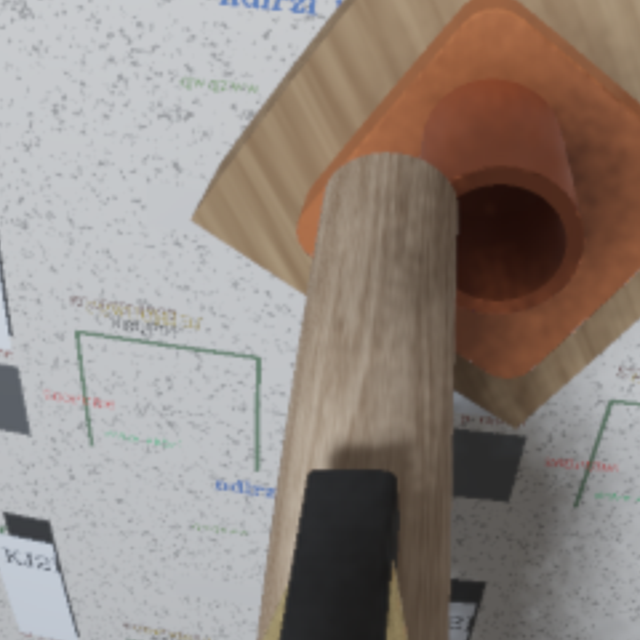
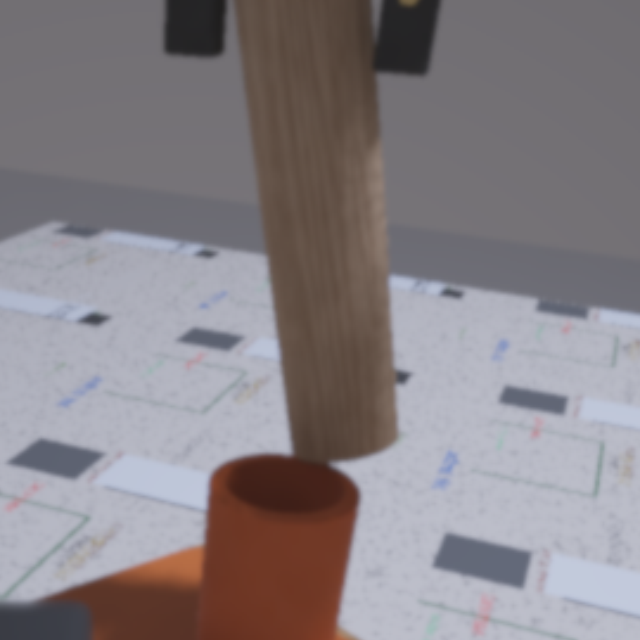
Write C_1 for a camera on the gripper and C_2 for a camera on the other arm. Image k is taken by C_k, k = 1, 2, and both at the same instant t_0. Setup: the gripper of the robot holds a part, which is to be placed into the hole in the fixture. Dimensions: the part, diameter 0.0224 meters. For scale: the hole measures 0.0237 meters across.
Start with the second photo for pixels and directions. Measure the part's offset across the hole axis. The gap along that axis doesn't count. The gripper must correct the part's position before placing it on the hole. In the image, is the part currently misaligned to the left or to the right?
To the right
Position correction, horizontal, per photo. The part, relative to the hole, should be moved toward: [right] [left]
Left
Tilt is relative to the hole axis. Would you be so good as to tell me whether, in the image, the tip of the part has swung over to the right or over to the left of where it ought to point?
It has swung 14° over to the right.
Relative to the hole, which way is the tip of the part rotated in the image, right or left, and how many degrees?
Right, 14 degrees
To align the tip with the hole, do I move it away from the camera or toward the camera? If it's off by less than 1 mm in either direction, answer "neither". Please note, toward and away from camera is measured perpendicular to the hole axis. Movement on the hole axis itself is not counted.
Toward
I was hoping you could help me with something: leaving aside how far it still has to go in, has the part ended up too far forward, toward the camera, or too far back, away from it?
back
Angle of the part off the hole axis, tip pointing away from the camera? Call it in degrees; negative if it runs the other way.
-2
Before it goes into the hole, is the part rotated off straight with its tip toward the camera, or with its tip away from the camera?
It's rotated with its tip toward the camera.
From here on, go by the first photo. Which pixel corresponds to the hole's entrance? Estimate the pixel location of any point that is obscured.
(499, 244)
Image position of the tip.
(390, 204)
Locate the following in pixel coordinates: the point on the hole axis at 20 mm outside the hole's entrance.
(503, 309)
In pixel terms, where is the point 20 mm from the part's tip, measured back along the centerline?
(381, 293)
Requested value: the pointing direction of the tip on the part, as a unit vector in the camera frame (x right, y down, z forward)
[0.00, -0.74, 0.68]
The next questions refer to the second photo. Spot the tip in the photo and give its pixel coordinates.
(344, 441)
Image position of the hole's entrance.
(284, 484)
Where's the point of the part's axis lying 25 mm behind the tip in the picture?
(332, 318)
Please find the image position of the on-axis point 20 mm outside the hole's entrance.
(297, 385)
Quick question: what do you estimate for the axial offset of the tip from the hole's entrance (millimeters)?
2.9
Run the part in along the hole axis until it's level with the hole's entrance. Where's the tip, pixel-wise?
(342, 454)
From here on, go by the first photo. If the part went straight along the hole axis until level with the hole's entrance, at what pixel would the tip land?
(391, 197)
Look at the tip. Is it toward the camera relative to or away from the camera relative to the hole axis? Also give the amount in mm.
8.7 mm toward
